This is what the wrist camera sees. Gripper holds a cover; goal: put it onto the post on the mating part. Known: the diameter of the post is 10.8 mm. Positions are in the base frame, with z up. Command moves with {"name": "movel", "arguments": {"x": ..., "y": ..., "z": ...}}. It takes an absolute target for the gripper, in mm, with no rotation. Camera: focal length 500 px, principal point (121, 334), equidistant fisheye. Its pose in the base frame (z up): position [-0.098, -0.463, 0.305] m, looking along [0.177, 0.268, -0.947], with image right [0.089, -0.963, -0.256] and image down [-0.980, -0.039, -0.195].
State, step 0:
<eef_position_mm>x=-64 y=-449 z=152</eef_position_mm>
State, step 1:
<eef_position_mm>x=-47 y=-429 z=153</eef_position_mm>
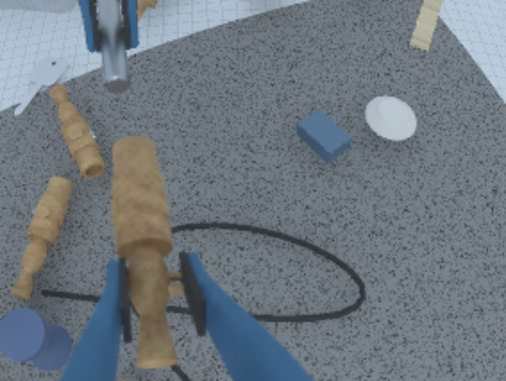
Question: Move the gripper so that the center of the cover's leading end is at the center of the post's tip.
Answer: {"name": "movel", "arguments": {"x": -14, "y": -419, "z": 151}}
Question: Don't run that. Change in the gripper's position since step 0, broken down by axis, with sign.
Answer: x=17 y=20 z=1
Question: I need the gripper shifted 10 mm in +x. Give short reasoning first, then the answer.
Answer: Now at x=-47 y=-429 z=153
Move by x=10 y=0 z=0
x: -47 + 10 = -37
y: -429 + 0 = -429
z: 153 + 0 = 153
Answer: {"name": "movel", "arguments": {"x": -37, "y": -429, "z": 153}}
